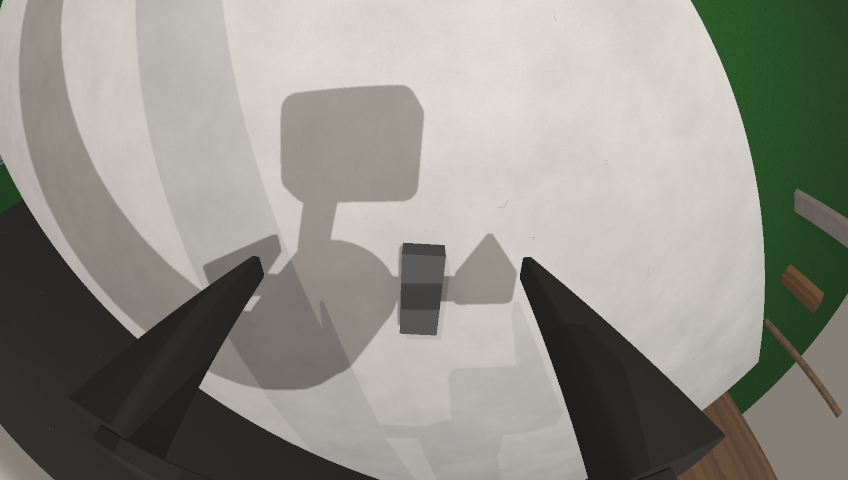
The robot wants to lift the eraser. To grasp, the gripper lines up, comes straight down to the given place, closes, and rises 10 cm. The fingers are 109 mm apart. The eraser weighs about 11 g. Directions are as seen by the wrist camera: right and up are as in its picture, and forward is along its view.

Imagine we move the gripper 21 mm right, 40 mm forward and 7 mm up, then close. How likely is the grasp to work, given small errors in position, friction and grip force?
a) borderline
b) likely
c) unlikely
b
